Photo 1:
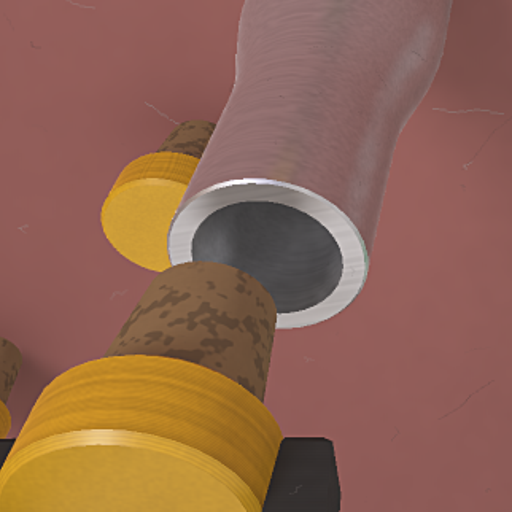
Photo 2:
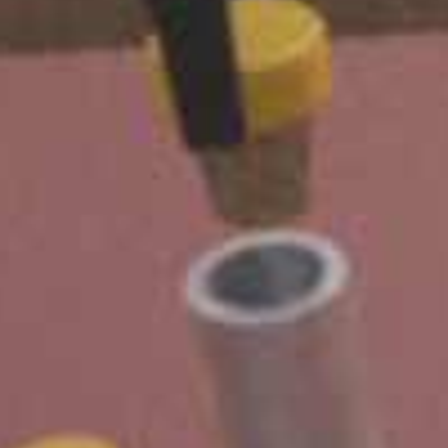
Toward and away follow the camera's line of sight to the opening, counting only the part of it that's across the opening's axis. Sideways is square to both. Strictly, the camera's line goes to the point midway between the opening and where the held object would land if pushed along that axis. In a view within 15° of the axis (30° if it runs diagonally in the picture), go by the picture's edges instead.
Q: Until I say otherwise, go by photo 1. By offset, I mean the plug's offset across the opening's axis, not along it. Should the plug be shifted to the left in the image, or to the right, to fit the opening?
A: It should be shifted to the right.

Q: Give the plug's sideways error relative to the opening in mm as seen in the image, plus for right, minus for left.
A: -5 mm
